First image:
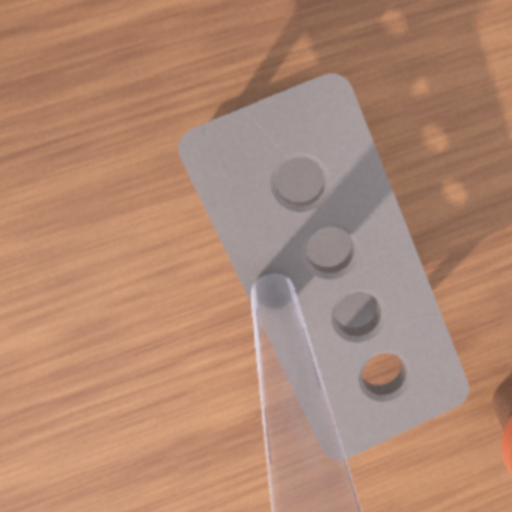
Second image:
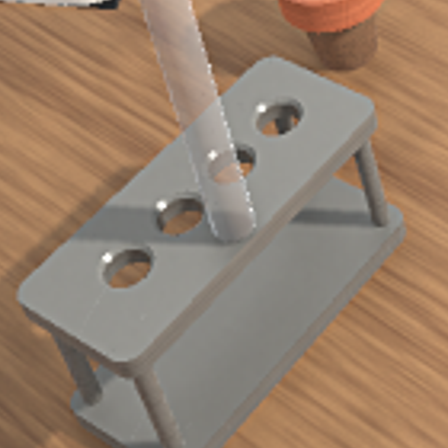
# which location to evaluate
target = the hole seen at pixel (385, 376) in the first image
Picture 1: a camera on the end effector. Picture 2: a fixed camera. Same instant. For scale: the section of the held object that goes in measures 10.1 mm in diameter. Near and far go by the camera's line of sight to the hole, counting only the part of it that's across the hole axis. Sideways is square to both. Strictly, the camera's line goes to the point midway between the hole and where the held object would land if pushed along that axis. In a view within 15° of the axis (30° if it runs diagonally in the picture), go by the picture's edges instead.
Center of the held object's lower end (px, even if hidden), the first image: (272, 292)
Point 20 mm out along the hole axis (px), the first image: (405, 424)
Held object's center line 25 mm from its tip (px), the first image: (283, 344)
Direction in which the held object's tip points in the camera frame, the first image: [-0.23, -0.22, 0.95]
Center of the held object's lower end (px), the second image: (235, 227)
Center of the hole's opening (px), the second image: (277, 116)
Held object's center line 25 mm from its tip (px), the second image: (211, 150)
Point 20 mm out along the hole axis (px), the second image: (259, 61)
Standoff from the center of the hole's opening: 0.5 mm
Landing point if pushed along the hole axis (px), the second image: (235, 228)
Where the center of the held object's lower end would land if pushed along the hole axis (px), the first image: (272, 291)
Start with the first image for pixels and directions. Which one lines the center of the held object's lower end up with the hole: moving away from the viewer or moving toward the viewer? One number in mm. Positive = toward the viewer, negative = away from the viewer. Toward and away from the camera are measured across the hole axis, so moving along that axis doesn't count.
-29.2
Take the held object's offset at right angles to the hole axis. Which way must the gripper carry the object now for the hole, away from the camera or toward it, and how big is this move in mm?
Away from the camera, 29.2 mm.
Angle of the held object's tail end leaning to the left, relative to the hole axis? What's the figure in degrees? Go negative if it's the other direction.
-3.3
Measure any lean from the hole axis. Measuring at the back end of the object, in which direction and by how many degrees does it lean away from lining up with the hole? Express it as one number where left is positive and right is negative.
-3.3°
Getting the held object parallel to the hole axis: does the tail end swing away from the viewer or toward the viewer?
Toward
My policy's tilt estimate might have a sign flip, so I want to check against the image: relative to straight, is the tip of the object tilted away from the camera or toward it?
The tip is tilted toward the camera.
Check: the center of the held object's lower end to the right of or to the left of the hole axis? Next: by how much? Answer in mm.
20.8 mm left
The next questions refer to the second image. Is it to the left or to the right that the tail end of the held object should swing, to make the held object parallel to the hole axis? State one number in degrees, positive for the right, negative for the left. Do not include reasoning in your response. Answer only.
-1.5
